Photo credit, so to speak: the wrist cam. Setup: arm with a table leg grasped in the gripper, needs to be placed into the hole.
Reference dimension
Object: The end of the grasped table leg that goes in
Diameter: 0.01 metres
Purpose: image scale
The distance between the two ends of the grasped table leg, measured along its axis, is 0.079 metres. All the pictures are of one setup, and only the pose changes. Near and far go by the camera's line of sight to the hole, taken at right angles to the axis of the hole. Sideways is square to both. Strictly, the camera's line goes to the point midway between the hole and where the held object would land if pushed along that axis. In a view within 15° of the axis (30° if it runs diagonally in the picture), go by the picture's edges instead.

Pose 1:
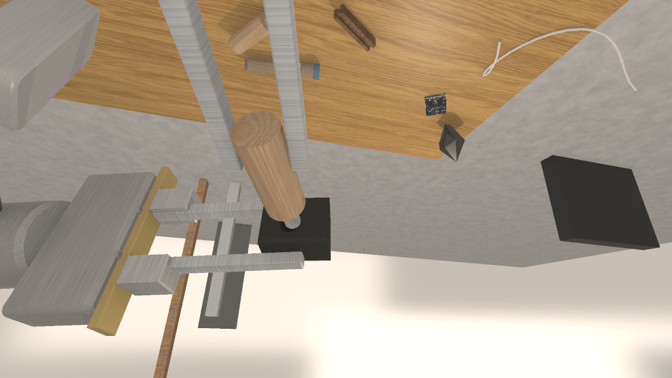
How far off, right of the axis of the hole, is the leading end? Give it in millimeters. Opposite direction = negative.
+2.7
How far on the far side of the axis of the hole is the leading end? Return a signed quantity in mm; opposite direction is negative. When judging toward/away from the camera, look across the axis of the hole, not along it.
-0.8
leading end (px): (293, 222)

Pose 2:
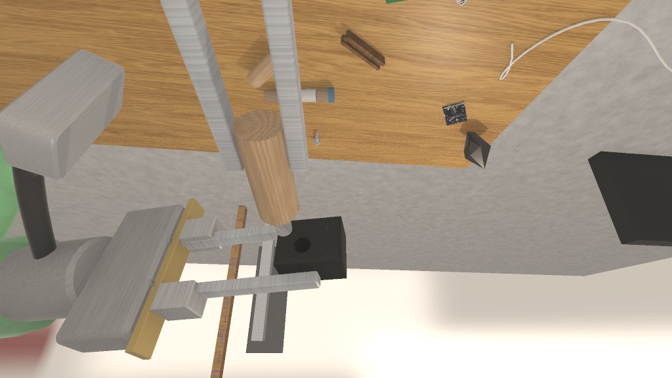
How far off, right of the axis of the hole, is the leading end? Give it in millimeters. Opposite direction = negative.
-6.4
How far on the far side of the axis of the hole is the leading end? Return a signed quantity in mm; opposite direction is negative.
+3.2
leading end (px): (284, 229)

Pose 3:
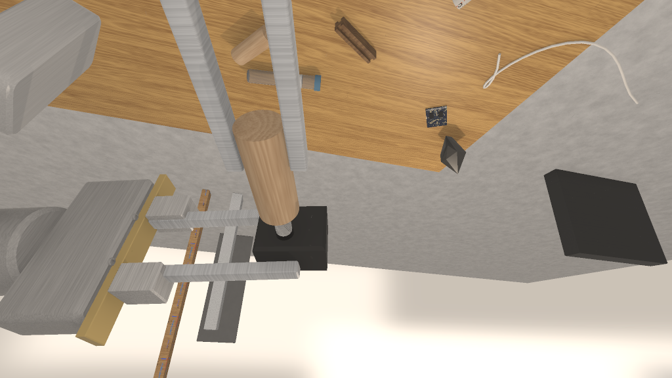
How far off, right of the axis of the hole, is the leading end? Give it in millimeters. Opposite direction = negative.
0.0
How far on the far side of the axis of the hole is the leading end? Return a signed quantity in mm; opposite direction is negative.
0.0
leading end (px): (284, 229)

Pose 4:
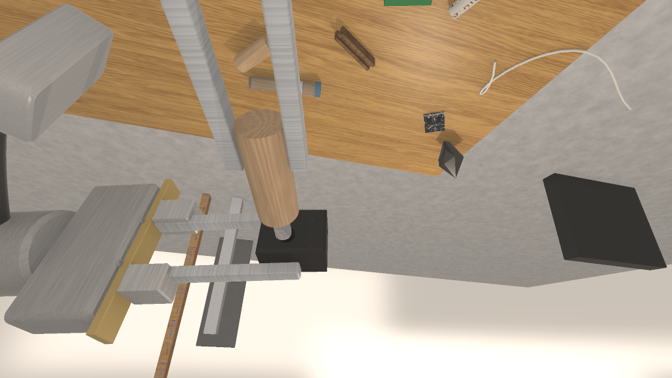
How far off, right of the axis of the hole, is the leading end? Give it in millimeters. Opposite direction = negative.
-1.6
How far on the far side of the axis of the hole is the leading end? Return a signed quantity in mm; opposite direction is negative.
-5.9
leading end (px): (283, 233)

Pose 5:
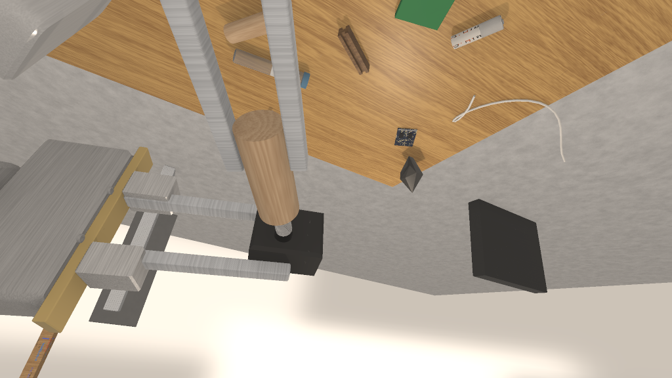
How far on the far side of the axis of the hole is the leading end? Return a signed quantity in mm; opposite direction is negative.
+1.4
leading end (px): (284, 229)
